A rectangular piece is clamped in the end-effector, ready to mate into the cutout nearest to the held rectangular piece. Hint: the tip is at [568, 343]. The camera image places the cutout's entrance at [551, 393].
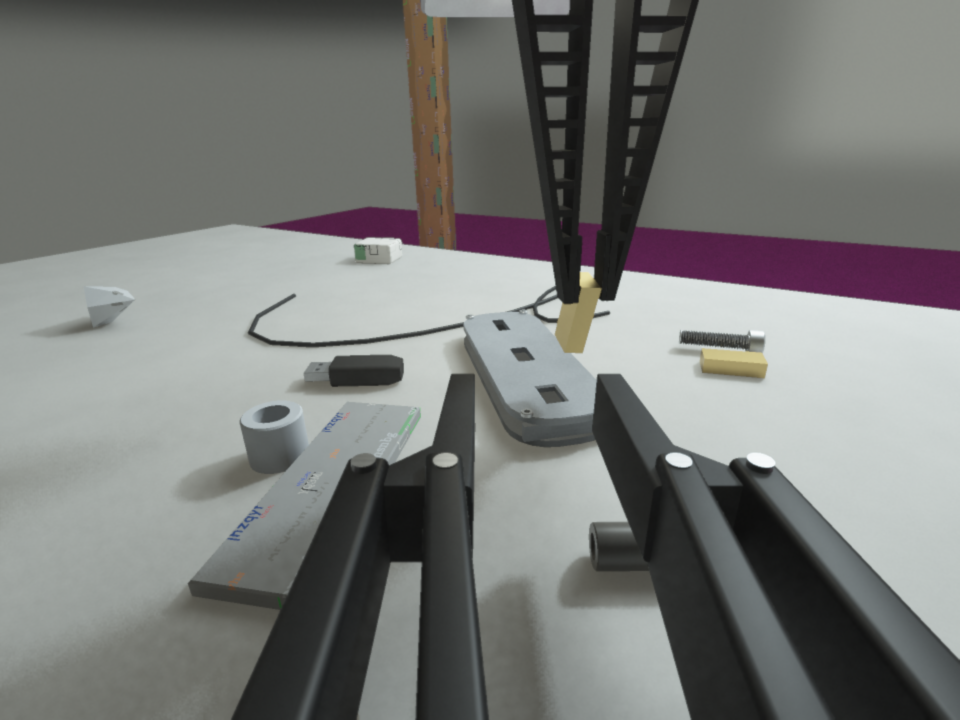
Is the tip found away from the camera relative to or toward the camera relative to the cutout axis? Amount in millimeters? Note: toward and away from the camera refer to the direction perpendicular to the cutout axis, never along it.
4 mm away
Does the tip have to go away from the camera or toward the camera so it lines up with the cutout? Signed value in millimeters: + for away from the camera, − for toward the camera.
-4
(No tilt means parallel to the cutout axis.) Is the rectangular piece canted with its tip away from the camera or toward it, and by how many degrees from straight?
Tip away from the camera, 8°
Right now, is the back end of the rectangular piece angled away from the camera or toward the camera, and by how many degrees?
Toward the camera, 8 degrees
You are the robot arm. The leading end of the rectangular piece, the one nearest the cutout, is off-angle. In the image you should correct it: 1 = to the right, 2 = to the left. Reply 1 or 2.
1
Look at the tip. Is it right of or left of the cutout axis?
right
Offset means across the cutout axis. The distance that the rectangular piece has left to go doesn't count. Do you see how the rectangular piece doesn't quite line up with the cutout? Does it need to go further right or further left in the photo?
It needs to go further left.
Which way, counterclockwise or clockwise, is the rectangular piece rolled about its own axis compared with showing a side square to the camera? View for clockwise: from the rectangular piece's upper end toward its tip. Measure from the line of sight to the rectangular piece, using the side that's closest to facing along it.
counterclockwise
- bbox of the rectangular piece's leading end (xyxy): [554, 334, 582, 353]
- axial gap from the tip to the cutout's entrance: 19 mm
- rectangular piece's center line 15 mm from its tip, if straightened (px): [570, 306]
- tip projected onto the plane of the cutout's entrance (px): [565, 389]
